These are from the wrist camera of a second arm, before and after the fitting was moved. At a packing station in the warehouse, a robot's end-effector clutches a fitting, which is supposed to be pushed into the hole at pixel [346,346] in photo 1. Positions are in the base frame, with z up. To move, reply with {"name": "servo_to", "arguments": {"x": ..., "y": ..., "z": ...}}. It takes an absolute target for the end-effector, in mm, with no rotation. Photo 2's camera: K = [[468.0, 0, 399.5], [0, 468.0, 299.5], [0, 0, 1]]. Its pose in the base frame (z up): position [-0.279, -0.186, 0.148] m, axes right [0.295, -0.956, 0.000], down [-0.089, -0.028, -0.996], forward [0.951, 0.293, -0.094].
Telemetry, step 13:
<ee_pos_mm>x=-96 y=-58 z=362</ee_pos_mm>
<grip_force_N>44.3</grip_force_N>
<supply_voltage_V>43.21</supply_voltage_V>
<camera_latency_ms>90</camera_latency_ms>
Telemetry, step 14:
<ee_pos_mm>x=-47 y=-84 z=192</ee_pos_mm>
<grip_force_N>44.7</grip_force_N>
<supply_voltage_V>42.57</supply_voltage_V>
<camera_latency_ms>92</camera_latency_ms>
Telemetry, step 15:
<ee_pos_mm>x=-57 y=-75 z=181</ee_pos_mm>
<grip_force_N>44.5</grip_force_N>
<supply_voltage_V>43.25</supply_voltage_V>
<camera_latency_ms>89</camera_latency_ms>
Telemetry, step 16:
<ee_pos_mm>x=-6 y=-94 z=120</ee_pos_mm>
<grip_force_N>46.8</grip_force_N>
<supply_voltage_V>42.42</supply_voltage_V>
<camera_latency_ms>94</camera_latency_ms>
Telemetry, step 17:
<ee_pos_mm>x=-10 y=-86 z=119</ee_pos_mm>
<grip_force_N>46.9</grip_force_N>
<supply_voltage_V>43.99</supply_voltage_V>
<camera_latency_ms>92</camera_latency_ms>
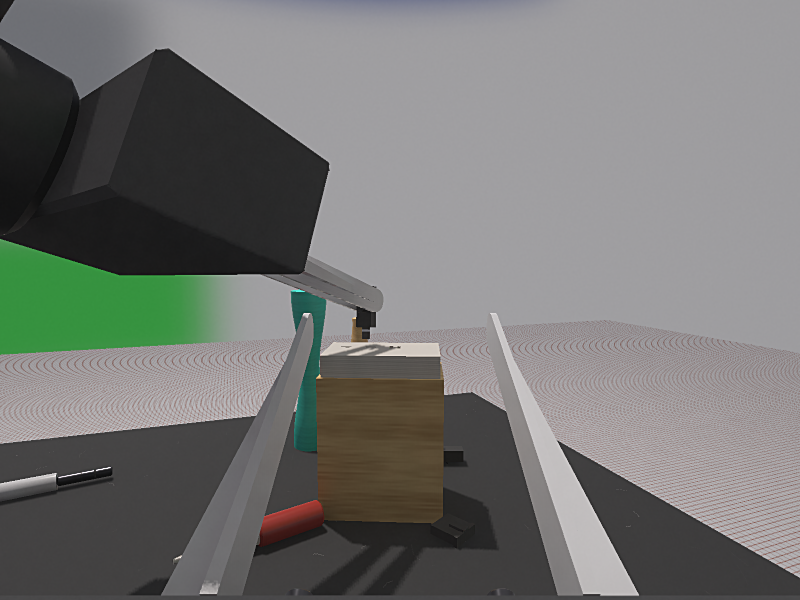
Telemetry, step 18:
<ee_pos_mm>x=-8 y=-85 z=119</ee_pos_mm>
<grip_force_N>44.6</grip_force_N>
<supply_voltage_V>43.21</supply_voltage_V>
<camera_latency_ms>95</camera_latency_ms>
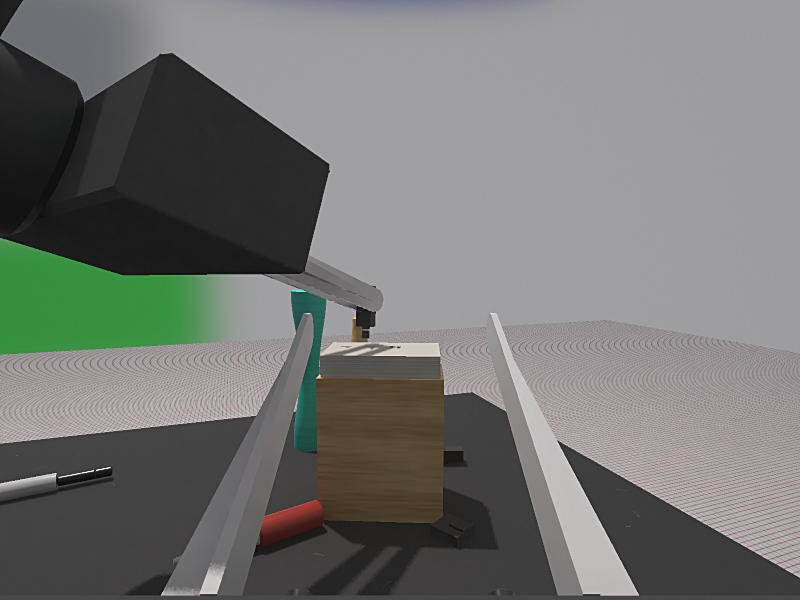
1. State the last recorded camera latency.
95 ms
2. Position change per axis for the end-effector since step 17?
x=2 y=1 z=0
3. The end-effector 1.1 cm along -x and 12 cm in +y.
{"name": "servo_to", "arguments": {"x": -19, "y": 35, "z": 119}}
